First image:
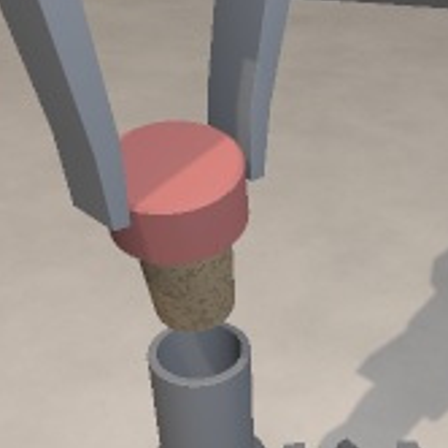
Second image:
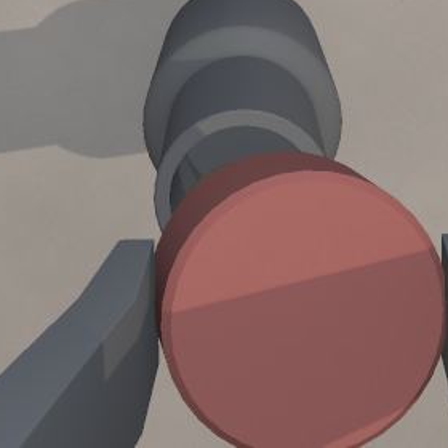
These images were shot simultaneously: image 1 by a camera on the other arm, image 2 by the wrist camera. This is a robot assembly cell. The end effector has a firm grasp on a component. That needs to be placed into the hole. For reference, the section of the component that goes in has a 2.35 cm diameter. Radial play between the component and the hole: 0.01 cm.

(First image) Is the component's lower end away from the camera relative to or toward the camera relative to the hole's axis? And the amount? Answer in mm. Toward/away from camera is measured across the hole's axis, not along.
0.0 mm
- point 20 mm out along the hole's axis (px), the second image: (245, 239)
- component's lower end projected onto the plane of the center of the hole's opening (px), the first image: (199, 349)
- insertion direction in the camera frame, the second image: [-0.04, -0.15, 0.99]
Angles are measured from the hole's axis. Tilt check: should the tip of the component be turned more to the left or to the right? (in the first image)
left
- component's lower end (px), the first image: (195, 301)
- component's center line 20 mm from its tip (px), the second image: (269, 264)
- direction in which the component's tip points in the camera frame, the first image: [-0.03, 0.66, 0.75]
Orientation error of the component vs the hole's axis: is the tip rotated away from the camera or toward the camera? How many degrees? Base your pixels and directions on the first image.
10 deg away
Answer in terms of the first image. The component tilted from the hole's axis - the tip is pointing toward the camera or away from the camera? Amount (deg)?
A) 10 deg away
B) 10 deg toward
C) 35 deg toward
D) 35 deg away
A
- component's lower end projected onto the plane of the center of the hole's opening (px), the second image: (244, 198)
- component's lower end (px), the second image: (245, 232)
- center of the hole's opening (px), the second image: (244, 198)
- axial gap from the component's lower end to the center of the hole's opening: 16.8 mm
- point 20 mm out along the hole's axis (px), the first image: (194, 292)
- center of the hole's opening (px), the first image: (199, 349)
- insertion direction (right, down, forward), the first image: [-0.06, 0.78, 0.62]
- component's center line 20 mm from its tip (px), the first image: (185, 247)
